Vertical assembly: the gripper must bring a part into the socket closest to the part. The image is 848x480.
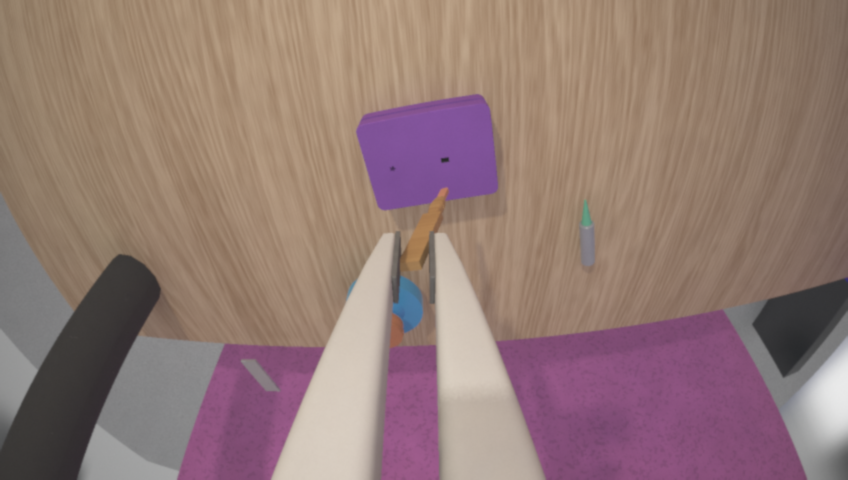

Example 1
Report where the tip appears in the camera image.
(445, 188)
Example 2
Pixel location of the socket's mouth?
(445, 160)
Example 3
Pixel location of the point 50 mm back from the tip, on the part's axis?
(418, 248)
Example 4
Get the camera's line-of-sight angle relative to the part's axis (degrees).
30 deg
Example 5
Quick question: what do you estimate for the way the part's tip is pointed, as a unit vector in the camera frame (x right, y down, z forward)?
[0.26, -0.56, 0.78]
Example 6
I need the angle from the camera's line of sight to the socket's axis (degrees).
25 deg
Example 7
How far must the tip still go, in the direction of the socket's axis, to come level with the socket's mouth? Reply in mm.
25.3 mm
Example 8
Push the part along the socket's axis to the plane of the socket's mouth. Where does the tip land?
(443, 165)
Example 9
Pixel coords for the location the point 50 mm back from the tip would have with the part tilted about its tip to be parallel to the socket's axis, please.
(452, 254)
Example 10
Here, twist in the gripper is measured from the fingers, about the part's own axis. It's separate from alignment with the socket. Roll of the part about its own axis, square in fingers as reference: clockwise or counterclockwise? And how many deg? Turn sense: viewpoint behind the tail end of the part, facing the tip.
Hard to tell from this view: somewhere between 9 deg clockwise and 30 deg counterclockwise. A closer look or another angle would help.
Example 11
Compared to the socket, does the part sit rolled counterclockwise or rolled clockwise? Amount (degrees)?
Hard to tell from this view: probably between 4 deg clockwise and 35 deg counterclockwise. A closer look or another angle would help.
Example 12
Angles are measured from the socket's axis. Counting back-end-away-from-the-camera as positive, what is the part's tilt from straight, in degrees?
-4 degrees
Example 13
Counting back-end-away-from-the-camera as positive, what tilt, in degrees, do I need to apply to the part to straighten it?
4 degrees
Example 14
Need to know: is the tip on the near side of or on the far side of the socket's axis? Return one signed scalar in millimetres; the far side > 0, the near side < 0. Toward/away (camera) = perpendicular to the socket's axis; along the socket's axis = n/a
3.4
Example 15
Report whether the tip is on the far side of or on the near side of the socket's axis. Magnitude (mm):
far side, 3.4 mm
